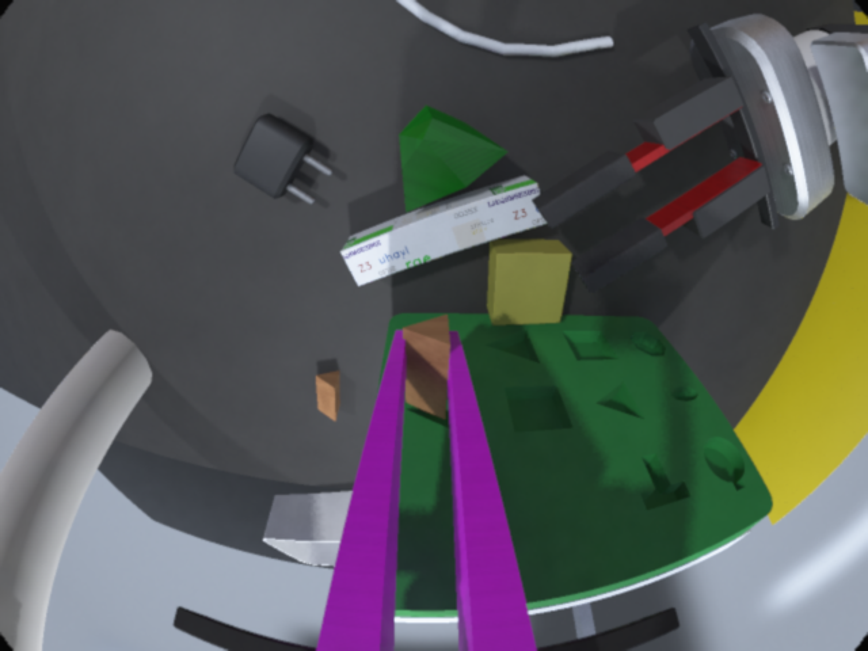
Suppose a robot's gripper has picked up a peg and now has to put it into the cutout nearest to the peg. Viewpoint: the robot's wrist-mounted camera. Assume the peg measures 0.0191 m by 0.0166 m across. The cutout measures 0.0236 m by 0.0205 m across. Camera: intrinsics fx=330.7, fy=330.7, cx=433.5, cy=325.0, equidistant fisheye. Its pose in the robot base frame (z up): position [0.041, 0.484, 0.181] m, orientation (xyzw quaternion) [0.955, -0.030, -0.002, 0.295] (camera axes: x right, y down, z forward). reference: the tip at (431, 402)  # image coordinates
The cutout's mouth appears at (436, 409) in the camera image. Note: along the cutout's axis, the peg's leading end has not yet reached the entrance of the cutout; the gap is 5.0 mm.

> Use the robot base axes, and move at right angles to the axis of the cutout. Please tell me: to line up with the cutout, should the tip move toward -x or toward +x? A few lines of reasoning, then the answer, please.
Move to the right ≈ 2.3 mm, along [1.00, -0.08, 0.04]
Move further from the camera ≈ 0.4 mm, along [0.04, 0.00, -1.00]
x: 2.3 × 1.0 + 0.4 × 0.04 = 2.3 mm
So: +x

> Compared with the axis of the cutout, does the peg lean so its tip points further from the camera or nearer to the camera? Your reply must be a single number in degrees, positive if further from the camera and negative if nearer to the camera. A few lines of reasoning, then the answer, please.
Tip at (431, 402)
30 mm back along its center line: (432, 347)
If it were straight, that would be at (432, 348)
The difference has a component of 0.3 px further from the camera
At about 1.65 px/mm, that's 0.3 / 1.65 = 0.2 mm
Its rear end leans asin(0.2 / 30) = 0° that way
So: 0

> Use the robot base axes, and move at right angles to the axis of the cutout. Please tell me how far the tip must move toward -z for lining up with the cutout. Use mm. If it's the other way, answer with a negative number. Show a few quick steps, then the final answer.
Move to the right ≈ 2.3 mm, along [1.00, -0.08, 0.04]
Move further from the camera ≈ 0.4 mm, along [0.04, 0.00, -1.00]
z: 2.3 × 0.04 + 0.4 × -1.0 = -0.3 mm
So: +0.3

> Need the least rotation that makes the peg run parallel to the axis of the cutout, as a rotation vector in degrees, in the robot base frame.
[0, 0, 0]

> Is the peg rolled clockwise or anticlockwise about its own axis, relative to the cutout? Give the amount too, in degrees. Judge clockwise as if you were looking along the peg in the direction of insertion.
0°

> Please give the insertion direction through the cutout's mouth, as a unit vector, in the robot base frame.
[-0.08, -1.00, 0.00]

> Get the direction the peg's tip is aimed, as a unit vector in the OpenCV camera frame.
[-0.02, 0.83, 0.56]

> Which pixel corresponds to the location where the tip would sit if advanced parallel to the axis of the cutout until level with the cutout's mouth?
(431, 410)
